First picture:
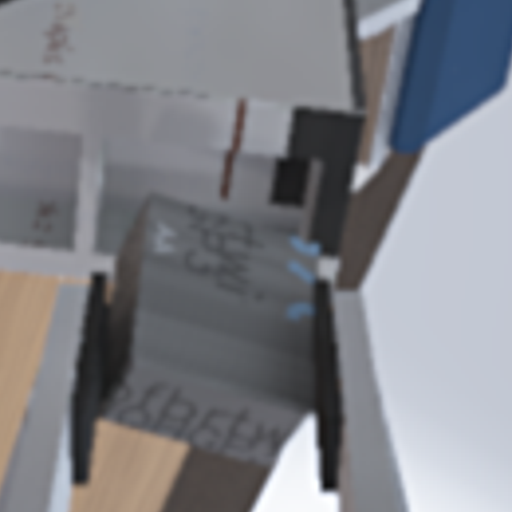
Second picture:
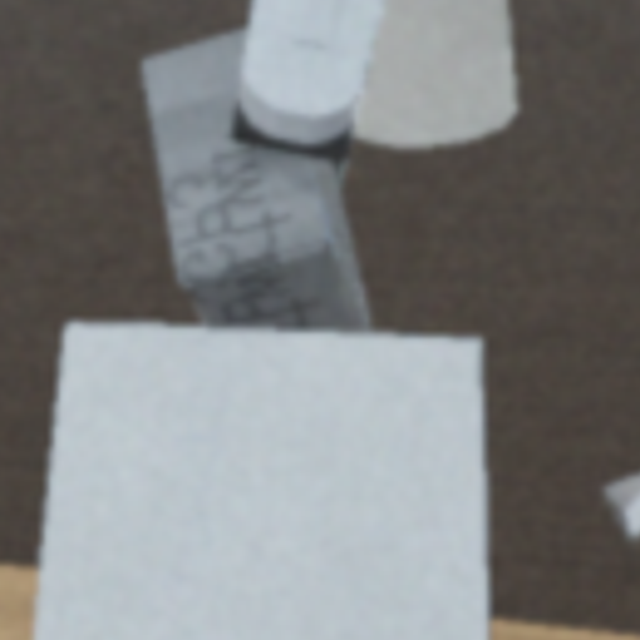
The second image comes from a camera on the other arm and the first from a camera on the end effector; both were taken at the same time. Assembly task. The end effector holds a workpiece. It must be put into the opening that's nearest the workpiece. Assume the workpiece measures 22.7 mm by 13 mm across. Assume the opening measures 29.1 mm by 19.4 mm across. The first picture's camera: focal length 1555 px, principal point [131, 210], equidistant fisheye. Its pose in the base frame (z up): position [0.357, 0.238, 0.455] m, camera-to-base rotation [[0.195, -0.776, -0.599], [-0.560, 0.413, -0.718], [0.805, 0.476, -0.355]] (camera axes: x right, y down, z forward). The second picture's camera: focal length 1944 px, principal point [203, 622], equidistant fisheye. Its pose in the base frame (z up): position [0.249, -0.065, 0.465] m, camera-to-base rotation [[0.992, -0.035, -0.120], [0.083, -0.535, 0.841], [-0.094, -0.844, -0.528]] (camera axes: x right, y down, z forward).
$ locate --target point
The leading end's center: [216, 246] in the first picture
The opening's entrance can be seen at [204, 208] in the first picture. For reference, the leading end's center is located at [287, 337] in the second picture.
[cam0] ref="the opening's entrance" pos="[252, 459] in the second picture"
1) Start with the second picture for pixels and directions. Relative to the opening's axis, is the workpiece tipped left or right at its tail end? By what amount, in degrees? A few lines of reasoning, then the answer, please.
Leading end at [287, 337]
20 mm back along its center line: [252, 166]
If it were straight, that would be at [292, 164]
The difference has a component of 39.8 px left
At about 10.65 px/mm, that's 39.8 / 10.65 = 3.7 mm
Its tail end leans asin(3.7 / 20) = 11° that way, so its leading end points right
Final answer: 11° left
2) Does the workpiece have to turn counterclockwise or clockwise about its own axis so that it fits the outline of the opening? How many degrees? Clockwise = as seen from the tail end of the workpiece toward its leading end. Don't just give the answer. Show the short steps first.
Across its leading end, its midline runs from [224, 355] to [350, 319]
Matched to the opening, that would run from [221, 345] to [351, 330]
So it's rolled about 16° clockwise
Final answer: 16° counterclockwise
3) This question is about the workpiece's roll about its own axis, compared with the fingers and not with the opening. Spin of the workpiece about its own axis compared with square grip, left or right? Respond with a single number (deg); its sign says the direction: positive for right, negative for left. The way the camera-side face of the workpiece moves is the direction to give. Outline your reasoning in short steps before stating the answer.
Across its leading end, its midline runs from [224, 355] to [350, 319]
Square in the fingers, that would run from [222, 341] to [351, 333]
So it's rolled about 21° left
Final answer: -21
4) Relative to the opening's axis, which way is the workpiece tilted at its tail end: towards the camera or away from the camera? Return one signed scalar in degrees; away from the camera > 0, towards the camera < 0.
0
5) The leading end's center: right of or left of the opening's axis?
right
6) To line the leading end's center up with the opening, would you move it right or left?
left
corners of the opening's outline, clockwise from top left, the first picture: [102, 136], [322, 161], [300, 277], [92, 253]
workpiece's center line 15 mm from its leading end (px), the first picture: [209, 337]
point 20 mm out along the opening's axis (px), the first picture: [198, 301]
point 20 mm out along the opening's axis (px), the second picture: [260, 272]
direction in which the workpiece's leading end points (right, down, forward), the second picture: [0.14, 0.88, -0.46]
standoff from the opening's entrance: 11.7 mm
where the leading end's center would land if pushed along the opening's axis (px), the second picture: [283, 449]
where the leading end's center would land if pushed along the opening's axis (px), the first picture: [219, 194]
